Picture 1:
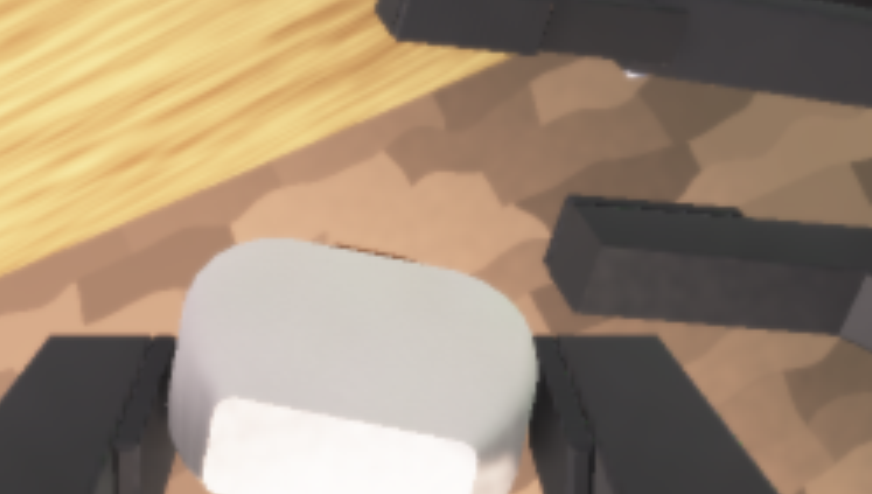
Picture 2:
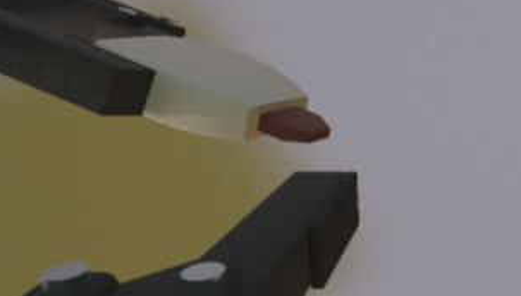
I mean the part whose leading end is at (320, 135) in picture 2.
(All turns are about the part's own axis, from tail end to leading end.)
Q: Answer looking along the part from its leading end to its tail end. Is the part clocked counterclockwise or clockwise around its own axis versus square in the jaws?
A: counterclockwise
